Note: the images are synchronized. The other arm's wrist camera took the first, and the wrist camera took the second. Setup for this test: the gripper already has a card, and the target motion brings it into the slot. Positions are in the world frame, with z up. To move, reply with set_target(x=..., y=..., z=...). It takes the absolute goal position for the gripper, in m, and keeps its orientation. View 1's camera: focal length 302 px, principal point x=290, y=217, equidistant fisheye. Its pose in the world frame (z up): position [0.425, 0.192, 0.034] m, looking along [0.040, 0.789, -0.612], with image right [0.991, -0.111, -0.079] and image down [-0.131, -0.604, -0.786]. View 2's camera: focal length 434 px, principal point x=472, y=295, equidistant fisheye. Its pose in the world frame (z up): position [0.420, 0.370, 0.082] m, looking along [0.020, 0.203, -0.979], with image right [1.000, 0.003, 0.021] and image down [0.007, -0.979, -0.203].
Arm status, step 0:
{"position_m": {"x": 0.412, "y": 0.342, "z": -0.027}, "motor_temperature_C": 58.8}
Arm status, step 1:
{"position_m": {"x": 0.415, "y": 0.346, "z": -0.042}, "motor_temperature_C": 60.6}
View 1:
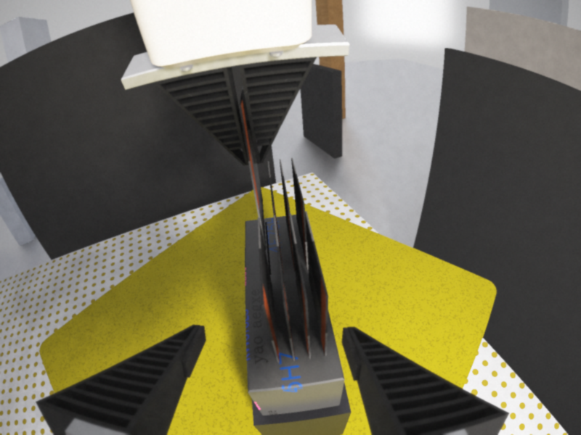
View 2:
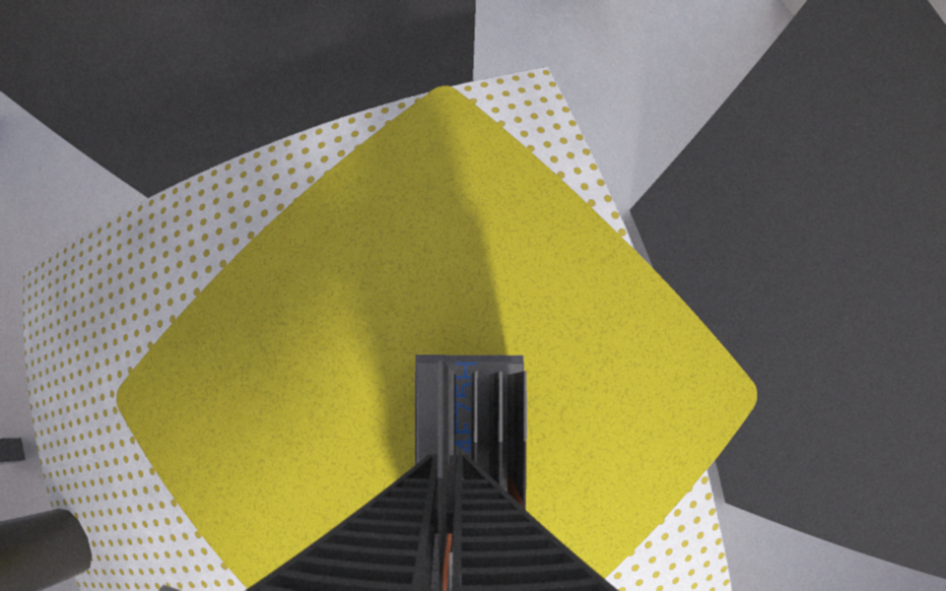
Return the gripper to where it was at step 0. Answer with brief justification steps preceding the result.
Now at {"x": 0.415, "y": 0.346, "z": -0.042}
Move by {"x": -0.003, "y": -0.004, "z": 0.015}
x: 0.415 - 0.003 = 0.412
y: 0.346 - 0.004 = 0.342
z: -0.042 + 0.015 = -0.027
Answer: set_target(x=0.412, y=0.342, z=-0.027)
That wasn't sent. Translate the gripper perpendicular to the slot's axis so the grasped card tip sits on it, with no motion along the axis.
set_target(x=0.415, y=0.346, z=-0.042)
